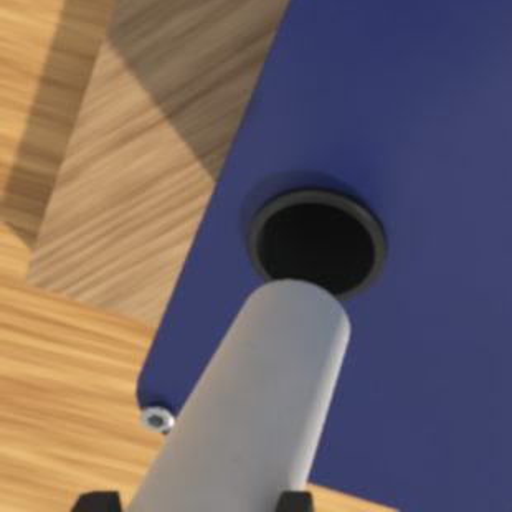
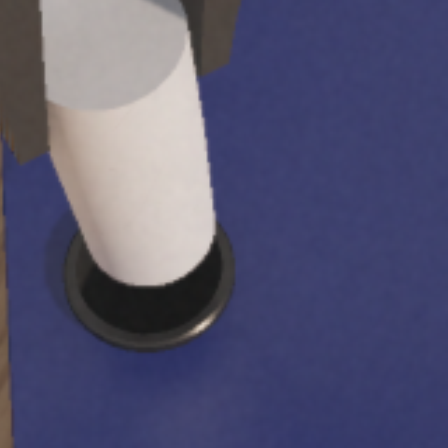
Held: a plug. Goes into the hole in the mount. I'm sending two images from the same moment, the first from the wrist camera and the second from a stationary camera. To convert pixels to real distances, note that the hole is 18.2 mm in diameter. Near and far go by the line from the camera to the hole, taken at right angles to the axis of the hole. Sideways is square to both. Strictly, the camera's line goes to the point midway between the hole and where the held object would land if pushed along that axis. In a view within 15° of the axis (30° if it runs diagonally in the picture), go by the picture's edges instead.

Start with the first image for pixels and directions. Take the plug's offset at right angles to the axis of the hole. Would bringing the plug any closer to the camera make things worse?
No

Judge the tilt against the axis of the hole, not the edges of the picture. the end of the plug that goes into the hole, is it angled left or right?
right

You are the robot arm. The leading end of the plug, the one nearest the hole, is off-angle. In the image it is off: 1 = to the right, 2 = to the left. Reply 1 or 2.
1

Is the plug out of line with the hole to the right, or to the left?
right

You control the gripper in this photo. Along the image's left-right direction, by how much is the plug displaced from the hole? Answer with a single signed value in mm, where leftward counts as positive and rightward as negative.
-0.7 mm
